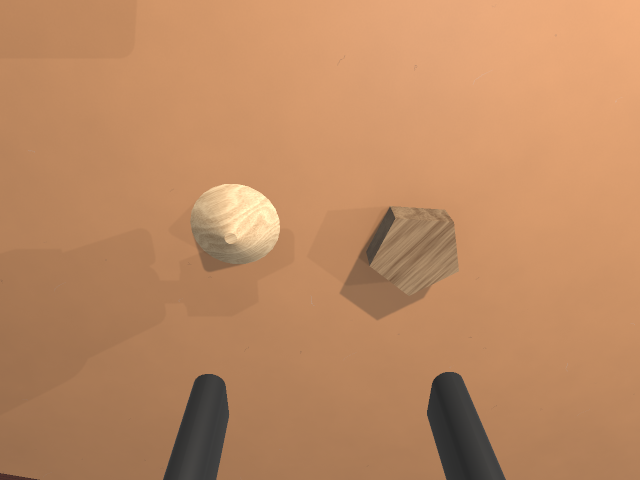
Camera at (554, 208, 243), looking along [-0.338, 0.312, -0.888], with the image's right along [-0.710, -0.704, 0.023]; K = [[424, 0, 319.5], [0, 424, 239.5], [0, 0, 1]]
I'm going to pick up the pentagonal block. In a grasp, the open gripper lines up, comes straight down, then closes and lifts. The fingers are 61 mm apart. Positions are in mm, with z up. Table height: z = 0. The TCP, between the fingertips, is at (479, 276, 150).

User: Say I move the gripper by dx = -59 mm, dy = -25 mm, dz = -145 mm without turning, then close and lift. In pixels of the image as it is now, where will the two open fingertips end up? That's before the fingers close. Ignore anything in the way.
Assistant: (364, 241) and (459, 241)

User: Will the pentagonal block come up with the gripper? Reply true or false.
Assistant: true

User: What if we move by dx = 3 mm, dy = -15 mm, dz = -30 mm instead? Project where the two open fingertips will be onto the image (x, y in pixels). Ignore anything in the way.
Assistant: (263, 303) and (435, 303)

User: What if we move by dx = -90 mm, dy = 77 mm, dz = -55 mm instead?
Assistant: (284, 473) and (396, 471)
